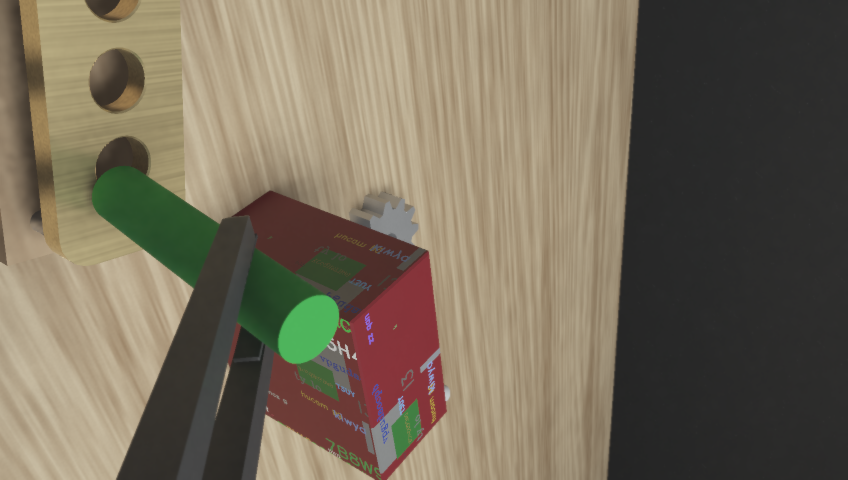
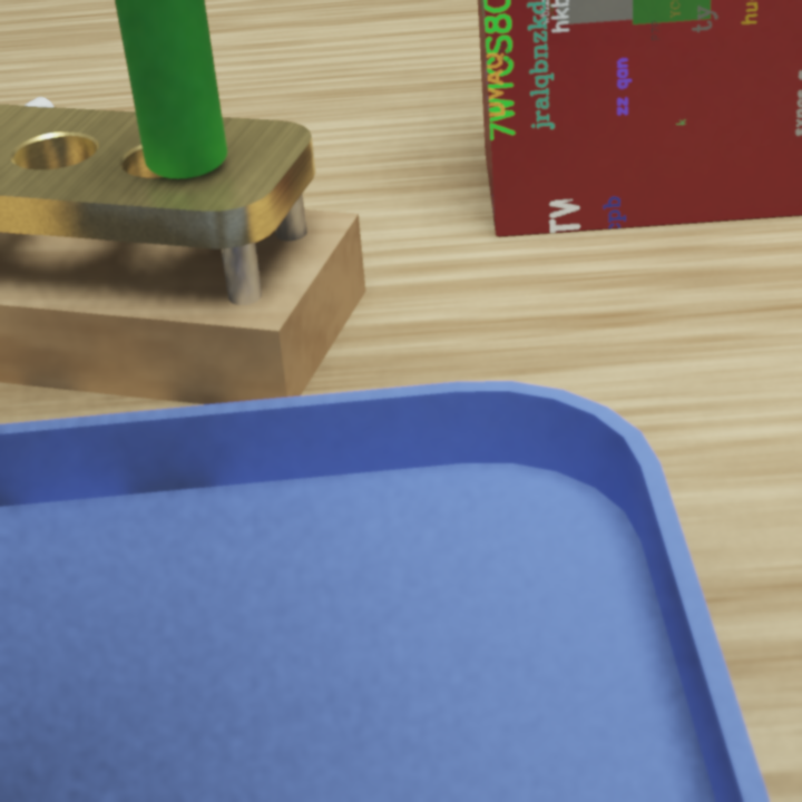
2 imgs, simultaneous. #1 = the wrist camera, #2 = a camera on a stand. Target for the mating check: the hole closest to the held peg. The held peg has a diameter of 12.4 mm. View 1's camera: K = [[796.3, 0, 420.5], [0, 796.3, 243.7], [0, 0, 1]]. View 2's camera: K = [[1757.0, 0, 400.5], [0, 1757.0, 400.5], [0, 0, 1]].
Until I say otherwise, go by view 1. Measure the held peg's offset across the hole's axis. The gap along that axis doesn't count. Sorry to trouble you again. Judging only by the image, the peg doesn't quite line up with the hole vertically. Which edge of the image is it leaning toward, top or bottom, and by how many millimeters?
Bottom, 6 mm

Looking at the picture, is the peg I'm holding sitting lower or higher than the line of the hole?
lower

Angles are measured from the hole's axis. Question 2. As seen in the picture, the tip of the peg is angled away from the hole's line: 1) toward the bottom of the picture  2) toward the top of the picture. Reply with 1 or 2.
2

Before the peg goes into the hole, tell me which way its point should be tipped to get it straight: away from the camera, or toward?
Toward
